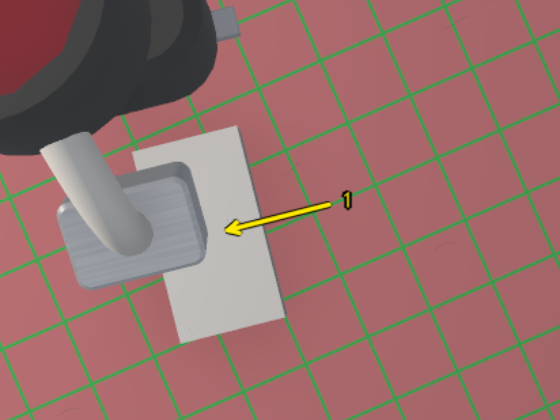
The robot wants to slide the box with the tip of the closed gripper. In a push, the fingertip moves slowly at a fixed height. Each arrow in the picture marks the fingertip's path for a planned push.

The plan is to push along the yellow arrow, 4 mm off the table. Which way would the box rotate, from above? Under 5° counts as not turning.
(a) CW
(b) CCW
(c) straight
c

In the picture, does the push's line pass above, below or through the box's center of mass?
Through it

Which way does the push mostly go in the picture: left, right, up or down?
left
